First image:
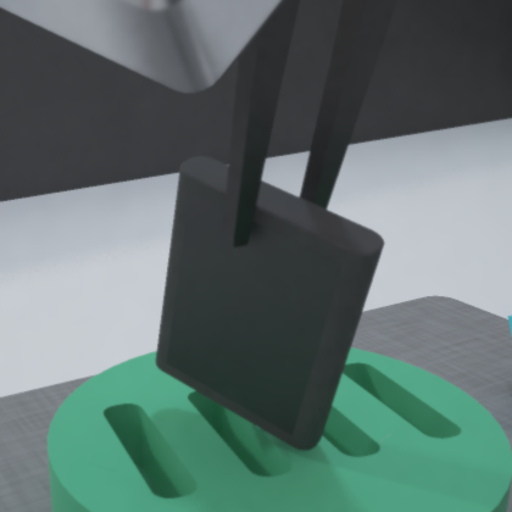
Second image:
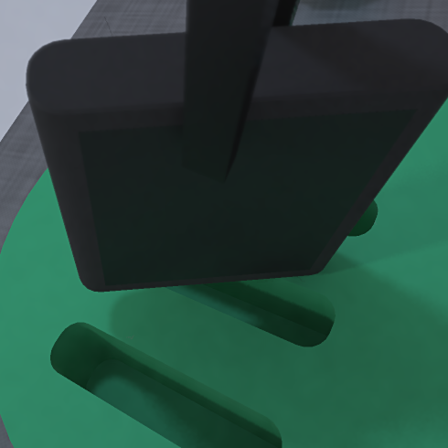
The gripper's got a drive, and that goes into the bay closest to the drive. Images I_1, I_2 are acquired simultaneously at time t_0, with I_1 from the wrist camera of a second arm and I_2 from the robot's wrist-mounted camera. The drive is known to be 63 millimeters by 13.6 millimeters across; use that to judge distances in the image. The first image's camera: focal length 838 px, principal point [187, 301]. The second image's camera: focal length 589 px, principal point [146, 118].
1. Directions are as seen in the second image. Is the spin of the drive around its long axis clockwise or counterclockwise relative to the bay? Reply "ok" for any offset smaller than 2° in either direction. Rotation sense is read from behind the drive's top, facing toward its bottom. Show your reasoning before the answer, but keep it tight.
Across its bottom, its midline runs from [80, 267] to [323, 248]
Matched to the bay, that would run from [100, 201] to [318, 321]
So it's rolled about 35° counterclockwise
Answer: counterclockwise
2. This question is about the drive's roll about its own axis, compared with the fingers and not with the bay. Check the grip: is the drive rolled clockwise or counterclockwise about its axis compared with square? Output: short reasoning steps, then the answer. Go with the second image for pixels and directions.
Across its bottom, its midline runs from [80, 267] to [323, 248]
Square in the fingers, that would run from [95, 210] to [322, 310]
So it's rolled about 30° counterclockwise
Answer: counterclockwise
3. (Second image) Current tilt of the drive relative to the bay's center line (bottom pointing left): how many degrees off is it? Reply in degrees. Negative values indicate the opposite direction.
13
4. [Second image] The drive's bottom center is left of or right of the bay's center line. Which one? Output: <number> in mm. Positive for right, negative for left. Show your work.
Bottom at [203, 257], bay at [214, 280]
Gap along the axis ≈ 11.5 mm
Pushed straight in, it lands at [213, 280]
Its miss has a component of 1.1 px left
Scale that way ≈ 3.75 px/mm
Offset = 1.1 / 3.75 = 0.3 mm
Answer: -0.3
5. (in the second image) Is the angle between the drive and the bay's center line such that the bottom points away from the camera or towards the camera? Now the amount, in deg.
16° away
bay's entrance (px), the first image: [235, 428]
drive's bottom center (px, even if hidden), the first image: [235, 397]
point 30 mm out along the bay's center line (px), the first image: [237, 347]
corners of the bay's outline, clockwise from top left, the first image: [182, 393], [218, 386], [299, 470], [257, 480]
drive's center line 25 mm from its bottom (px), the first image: [247, 342]
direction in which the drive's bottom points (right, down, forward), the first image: [-0.12, 0.77, 0.63]
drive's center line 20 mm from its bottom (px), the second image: [210, 226]
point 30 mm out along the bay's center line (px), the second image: [186, 217]
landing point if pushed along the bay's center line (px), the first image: [235, 428]
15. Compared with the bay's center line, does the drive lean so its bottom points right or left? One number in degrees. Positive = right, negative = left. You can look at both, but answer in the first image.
-8
